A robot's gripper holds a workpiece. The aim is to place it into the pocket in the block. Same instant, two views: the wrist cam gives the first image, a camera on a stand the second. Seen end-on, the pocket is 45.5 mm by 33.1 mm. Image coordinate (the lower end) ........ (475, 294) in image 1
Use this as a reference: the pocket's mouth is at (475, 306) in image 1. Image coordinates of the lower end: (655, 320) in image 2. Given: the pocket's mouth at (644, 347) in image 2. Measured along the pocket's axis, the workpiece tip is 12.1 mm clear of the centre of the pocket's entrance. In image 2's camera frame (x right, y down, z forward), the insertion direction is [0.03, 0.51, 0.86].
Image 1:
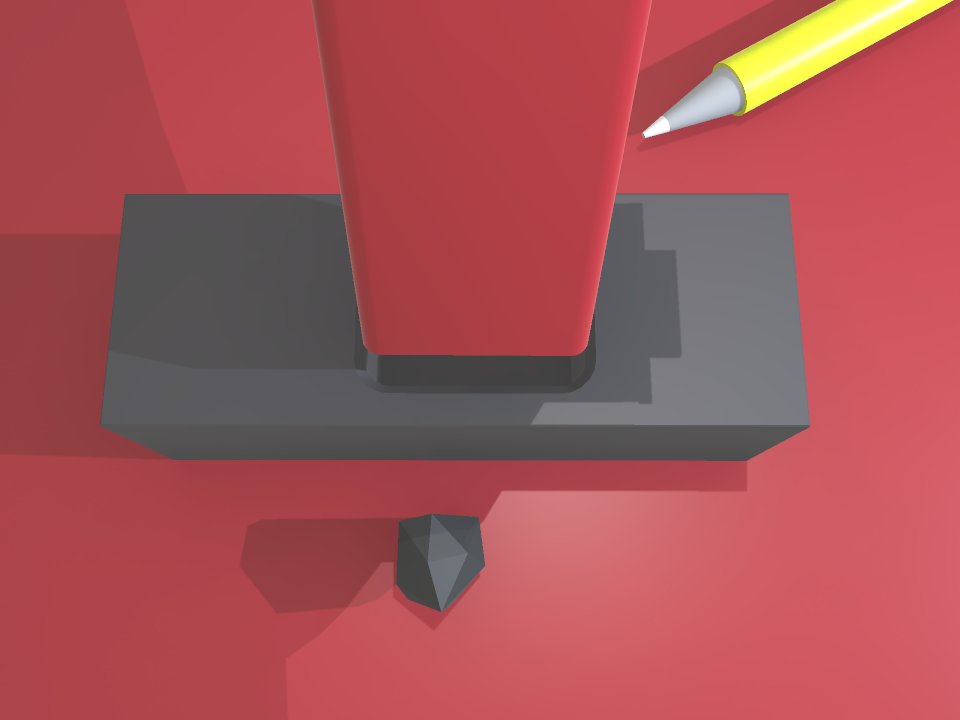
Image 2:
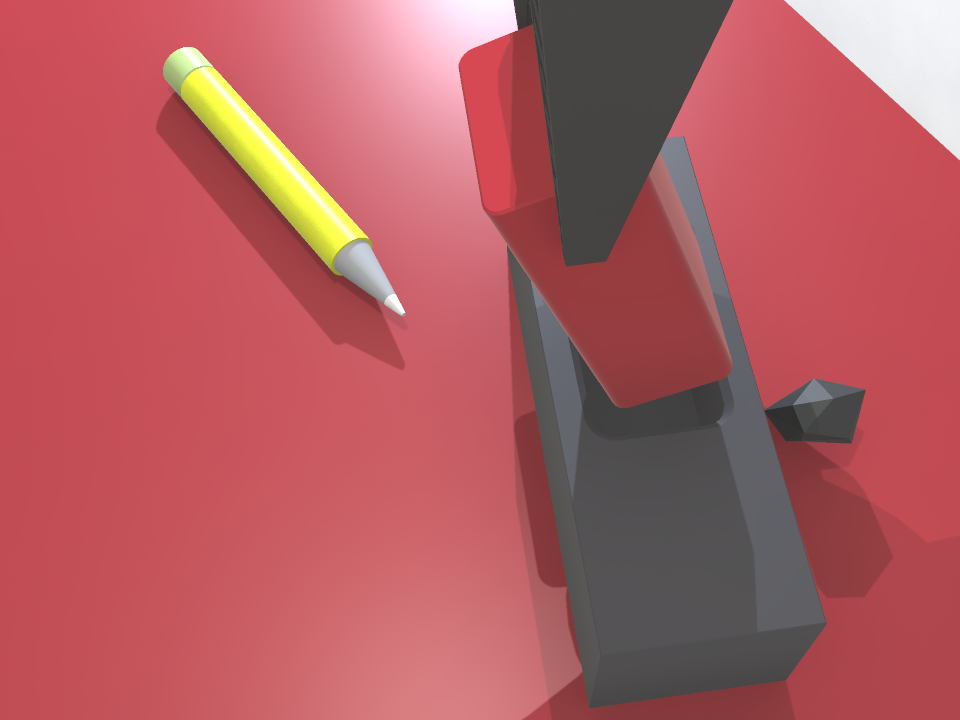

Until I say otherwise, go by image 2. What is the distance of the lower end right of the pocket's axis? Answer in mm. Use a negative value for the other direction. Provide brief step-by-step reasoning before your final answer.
Lower end at (655, 320), pocket at (644, 347)
Gap along the axis ≈ 12.1 mm
Pushed straight in, it lands at (650, 346)
Its miss has a component of 6.0 px right
Scale that way ≈ 4.0 px/mm
Offset = 6.0 / 4.0 = 1.5 mm
=> 1.5
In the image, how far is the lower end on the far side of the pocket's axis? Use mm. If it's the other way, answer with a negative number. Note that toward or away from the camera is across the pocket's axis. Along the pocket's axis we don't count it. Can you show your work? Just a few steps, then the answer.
Image 2: lower end at (655, 320), pocket at (644, 347)
Image 1: lower end at (475, 294), pocket at (475, 306)
Let g be the gap along the axis, d the offset away from image 2's camera, and s the offset to the right in image 2
s ≈ 1.5 mm
In image 2 it looks 7.0 mm out along the axis: 0.53 g + 0.85 d = 7.0
In image 1 it looks 0.1 mm across the axis (right is positive): 0.93 d - 0.38 s = 0.1
Solving: g = 12.1 mm, d = 0.7 mm
=> 0.7
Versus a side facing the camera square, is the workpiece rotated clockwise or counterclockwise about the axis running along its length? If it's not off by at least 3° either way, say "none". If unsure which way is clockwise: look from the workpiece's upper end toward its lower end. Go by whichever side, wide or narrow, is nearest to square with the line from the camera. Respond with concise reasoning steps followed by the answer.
Across its lower end, its midline runs from (600, 338) to (712, 302)
Square to the camera, that would run from (603, 347) to (708, 293)
So it's rolled about 11° clockwise
=> clockwise
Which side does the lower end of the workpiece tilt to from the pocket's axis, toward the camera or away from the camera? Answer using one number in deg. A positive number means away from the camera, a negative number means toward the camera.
7
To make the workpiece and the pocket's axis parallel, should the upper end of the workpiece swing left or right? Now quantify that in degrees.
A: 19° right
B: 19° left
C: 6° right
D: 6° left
A
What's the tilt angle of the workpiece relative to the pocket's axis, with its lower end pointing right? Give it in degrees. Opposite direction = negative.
19
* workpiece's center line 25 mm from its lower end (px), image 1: (476, 202)
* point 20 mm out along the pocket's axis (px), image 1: (474, 272)
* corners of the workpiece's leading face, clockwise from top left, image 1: (374, 239), (576, 241), (585, 355), (364, 353)
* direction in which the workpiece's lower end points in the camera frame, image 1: [-0.01, 0.57, 0.82]
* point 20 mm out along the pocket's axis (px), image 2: (652, 304)
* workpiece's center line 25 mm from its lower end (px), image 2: (628, 268)
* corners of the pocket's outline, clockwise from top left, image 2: (564, 282), (688, 266), (730, 418), (596, 436)
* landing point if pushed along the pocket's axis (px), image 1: (475, 313)
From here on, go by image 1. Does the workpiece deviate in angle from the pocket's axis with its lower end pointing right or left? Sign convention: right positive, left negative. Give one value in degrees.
-1
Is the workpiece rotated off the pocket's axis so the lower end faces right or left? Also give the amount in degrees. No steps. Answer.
left, 1°
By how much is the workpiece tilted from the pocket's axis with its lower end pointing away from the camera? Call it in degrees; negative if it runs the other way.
-20
